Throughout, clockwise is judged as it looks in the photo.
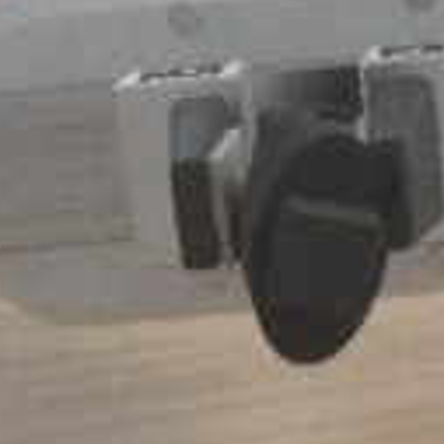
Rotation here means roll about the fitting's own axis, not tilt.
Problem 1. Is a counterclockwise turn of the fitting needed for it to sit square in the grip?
yes
